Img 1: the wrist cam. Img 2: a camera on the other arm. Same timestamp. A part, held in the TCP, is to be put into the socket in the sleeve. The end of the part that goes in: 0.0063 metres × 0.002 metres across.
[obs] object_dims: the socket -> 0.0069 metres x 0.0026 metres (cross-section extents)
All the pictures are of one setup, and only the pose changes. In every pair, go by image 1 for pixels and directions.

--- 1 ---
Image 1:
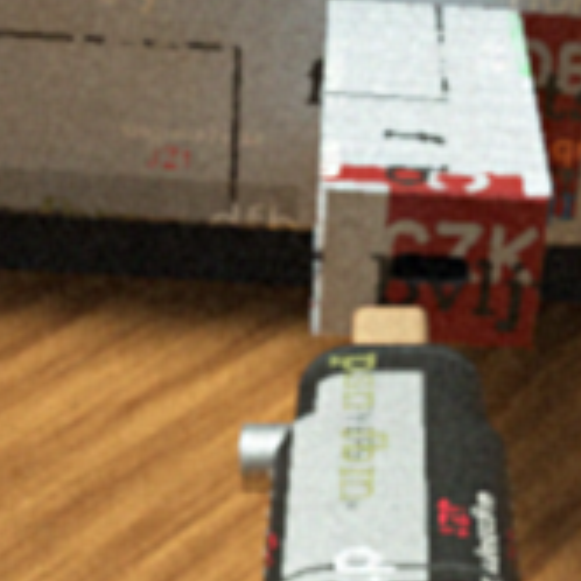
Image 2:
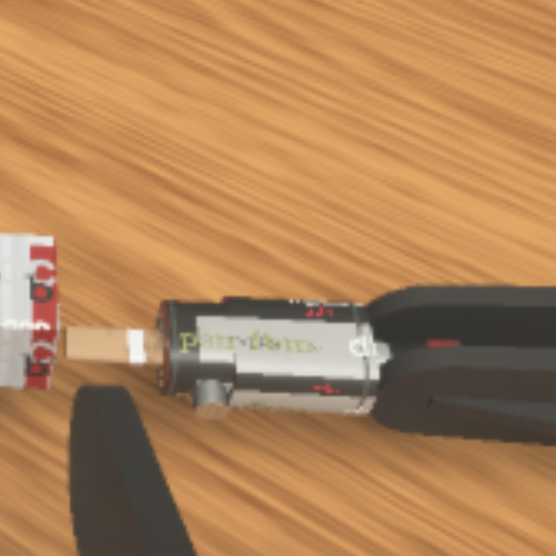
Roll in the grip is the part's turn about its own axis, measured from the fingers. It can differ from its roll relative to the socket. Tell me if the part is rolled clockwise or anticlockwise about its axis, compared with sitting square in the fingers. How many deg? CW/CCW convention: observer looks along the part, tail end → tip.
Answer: 0 degrees

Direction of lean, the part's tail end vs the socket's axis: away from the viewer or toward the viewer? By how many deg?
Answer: Toward, 1 degree

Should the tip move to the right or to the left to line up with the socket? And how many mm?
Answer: Right, 3.5 mm

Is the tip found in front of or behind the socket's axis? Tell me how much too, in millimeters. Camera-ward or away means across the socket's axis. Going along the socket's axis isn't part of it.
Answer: Behind, 3.3 mm

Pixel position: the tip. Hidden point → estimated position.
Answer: [390, 317]

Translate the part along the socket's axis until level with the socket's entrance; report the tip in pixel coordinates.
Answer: [390, 303]

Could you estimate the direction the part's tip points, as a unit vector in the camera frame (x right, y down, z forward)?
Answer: [-0.02, -0.48, 0.88]

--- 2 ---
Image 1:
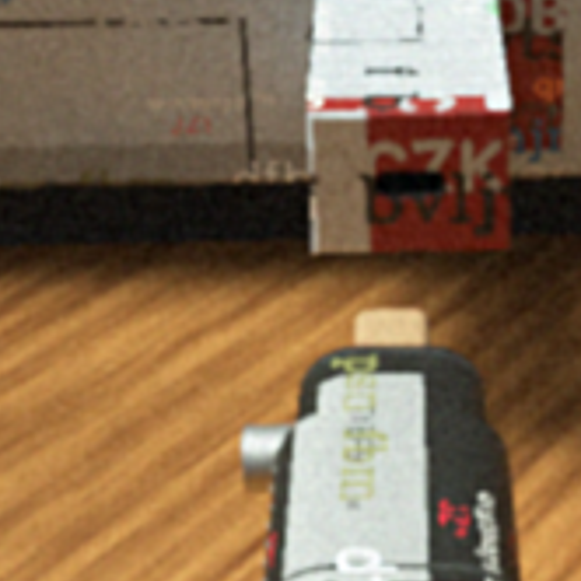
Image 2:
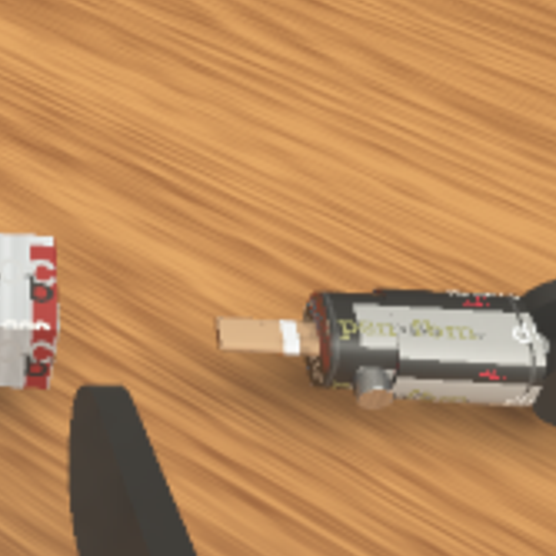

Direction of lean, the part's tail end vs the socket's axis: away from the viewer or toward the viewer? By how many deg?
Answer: 0 degrees

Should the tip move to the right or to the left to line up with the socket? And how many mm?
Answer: Right, 1.8 mm

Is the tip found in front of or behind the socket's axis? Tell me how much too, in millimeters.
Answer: Behind, 0.7 mm

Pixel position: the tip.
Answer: [392, 320]

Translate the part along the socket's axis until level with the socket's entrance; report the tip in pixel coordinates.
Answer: [391, 190]

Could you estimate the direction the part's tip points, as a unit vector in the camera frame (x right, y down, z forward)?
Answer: [-0.02, -0.47, 0.88]

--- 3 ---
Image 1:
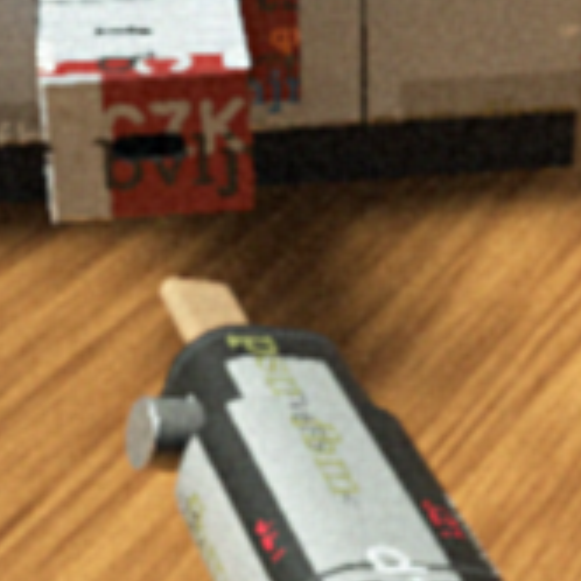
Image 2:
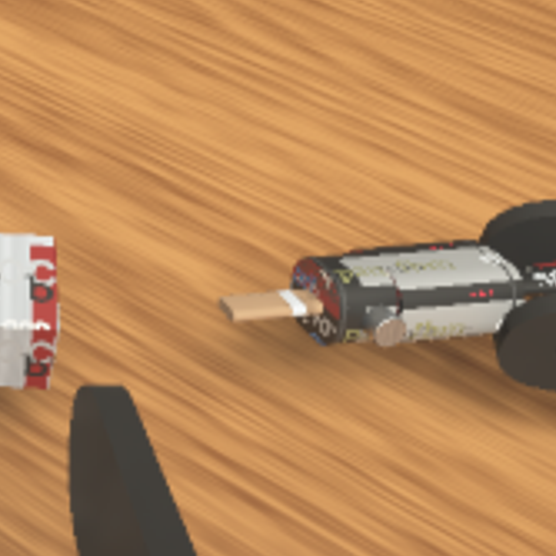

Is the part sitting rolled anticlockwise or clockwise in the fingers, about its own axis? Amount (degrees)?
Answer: Clockwise, 22 degrees

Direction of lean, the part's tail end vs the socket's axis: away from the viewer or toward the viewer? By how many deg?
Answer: Away, 4 degrees

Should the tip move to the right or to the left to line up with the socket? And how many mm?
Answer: Left, 2.7 mm

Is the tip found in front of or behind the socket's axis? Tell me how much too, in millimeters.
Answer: Behind, 0.1 mm

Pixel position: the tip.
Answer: [194, 291]

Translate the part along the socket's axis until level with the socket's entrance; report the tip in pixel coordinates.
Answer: [178, 145]

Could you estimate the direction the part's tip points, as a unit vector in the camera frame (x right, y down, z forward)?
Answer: [-0.38, -0.53, 0.76]

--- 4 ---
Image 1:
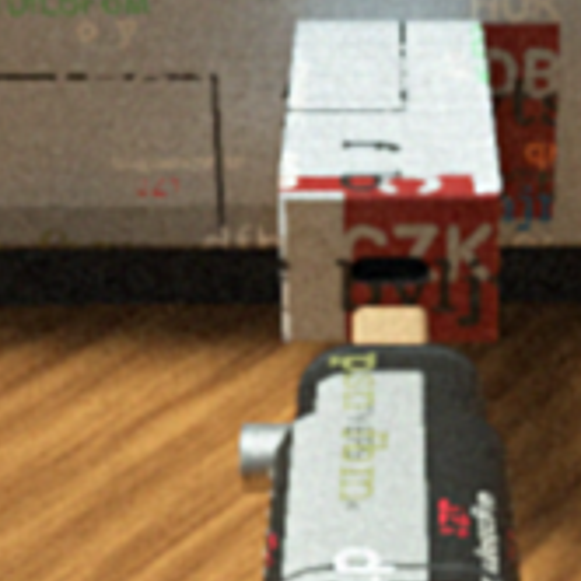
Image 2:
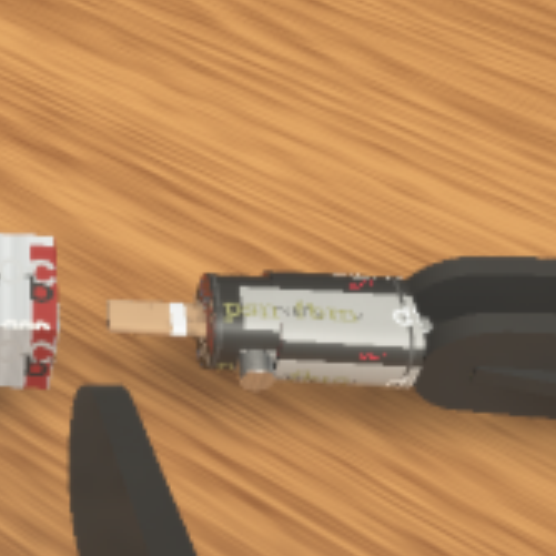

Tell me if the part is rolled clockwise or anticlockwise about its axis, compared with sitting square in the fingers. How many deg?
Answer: 0 degrees

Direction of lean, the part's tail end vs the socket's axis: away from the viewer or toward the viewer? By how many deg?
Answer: 0 degrees

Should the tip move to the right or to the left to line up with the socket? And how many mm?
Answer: 0.0 mm

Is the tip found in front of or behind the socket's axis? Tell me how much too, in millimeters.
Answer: 0.0 mm

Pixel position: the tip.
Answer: [390, 317]

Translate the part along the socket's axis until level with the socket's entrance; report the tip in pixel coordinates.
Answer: [390, 270]

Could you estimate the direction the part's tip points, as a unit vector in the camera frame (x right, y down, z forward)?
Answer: [-0.02, -0.48, 0.88]

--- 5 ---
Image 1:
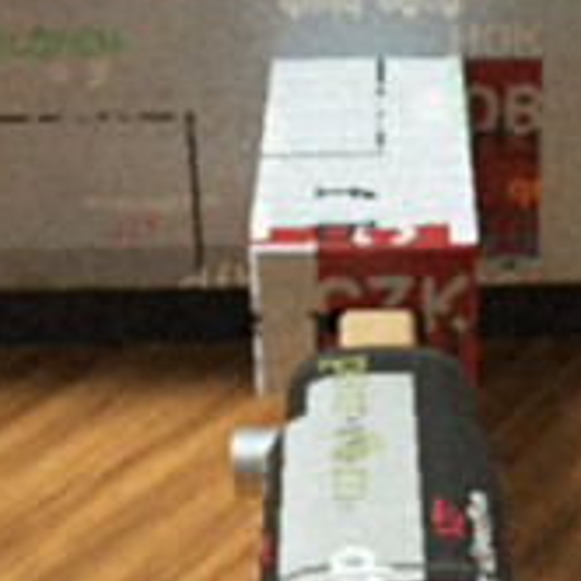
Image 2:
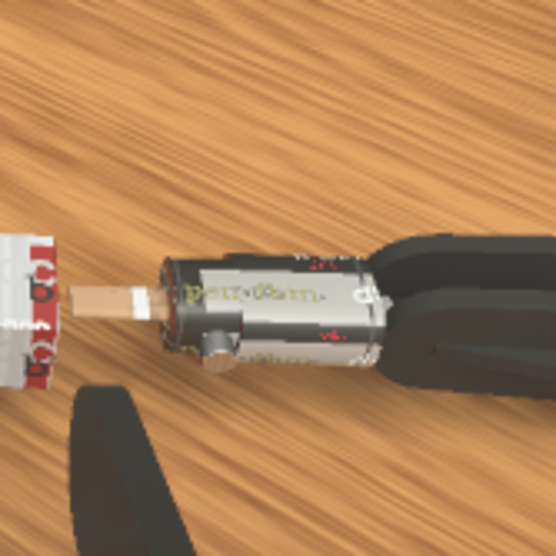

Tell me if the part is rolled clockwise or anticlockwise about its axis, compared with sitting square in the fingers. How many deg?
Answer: 0 degrees

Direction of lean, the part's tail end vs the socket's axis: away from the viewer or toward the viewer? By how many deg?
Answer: Toward, 1 degree

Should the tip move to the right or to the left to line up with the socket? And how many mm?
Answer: Left, 1.1 mm

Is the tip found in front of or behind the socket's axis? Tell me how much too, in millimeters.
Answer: In front, 1.7 mm

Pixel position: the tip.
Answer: [377, 320]

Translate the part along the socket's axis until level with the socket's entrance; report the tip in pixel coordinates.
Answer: [377, 305]

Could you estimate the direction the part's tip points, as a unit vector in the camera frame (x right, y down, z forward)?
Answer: [-0.04, -0.47, 0.88]

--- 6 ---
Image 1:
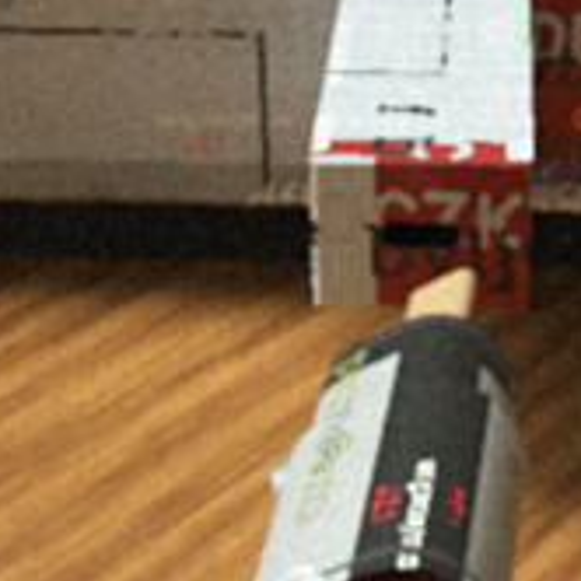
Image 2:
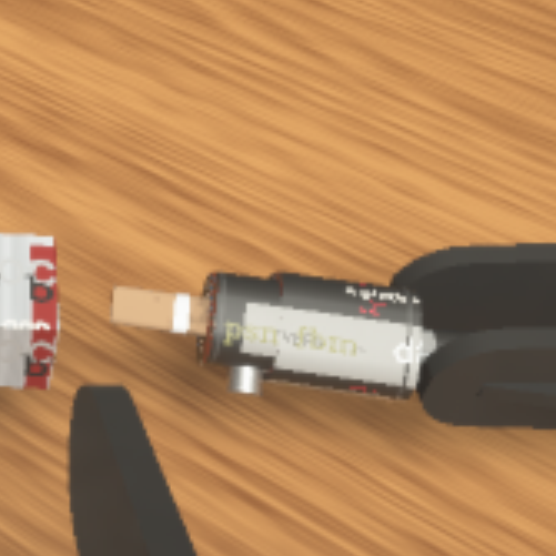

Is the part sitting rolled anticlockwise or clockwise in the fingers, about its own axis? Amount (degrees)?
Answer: Anticlockwise, 32 degrees

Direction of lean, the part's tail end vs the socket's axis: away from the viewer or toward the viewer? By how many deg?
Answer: Away, 2 degrees

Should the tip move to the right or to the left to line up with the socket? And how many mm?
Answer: Left, 2.4 mm

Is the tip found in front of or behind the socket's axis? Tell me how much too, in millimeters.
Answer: In front, 0.2 mm

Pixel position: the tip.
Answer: [444, 289]

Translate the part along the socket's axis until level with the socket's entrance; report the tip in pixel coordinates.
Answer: [447, 235]

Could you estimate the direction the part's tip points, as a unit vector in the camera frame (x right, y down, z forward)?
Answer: [0.11, -0.53, 0.84]
